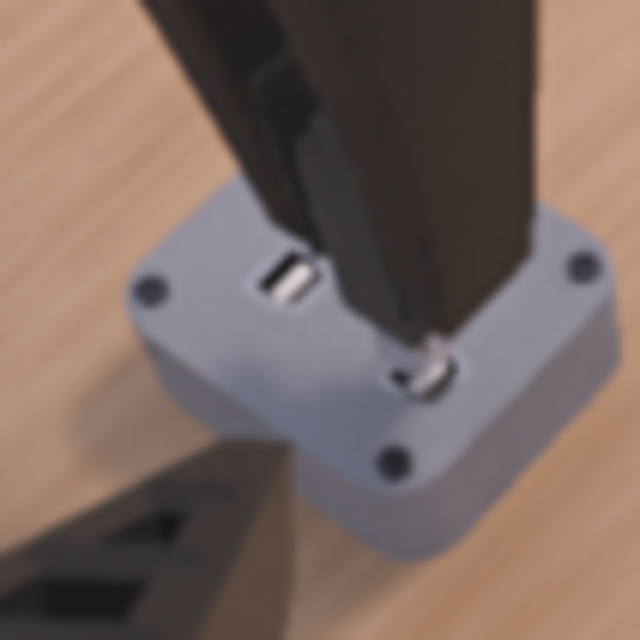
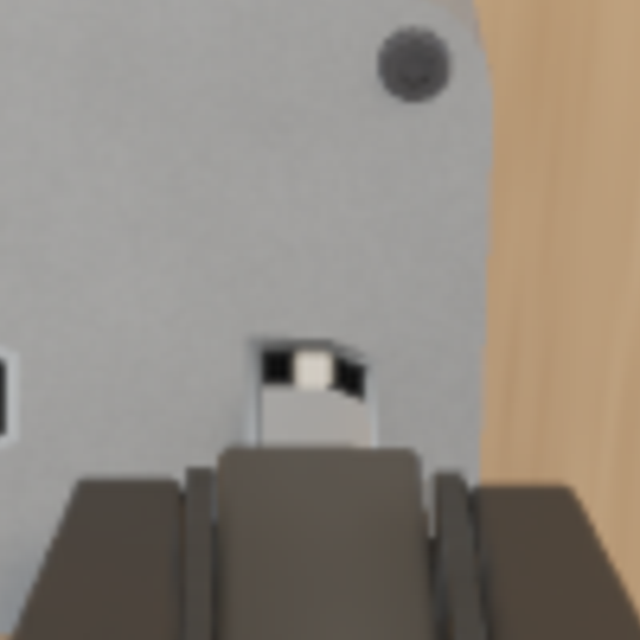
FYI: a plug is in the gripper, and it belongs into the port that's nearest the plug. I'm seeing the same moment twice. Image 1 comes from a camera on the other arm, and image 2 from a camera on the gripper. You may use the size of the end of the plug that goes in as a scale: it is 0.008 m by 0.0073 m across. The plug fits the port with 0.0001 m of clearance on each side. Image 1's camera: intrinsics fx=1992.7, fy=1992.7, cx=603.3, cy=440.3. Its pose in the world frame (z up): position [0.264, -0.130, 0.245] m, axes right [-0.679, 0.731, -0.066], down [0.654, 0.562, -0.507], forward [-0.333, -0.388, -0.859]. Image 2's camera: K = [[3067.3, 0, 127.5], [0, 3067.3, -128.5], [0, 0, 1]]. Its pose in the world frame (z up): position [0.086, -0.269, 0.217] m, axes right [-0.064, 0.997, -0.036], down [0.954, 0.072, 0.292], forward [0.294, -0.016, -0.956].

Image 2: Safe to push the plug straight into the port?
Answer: Yes. It's lined up and straight, so push it straight in.
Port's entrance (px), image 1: [426, 371]
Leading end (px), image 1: [420, 350]
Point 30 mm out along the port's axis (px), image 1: [391, 239]
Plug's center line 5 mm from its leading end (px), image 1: [414, 330]
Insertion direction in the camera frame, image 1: [0.07, 0.51, 0.86]
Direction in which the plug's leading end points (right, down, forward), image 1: [0.07, 0.51, 0.86]
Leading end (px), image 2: [314, 437]
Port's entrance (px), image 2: [312, 402]
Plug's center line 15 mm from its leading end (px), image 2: [319, 546]
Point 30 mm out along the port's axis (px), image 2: [322, 625]
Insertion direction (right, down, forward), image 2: [0.04, -0.29, 0.96]
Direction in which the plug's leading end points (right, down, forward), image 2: [0.04, -0.29, 0.96]
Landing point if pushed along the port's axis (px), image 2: [312, 403]
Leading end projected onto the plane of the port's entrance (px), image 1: [426, 372]
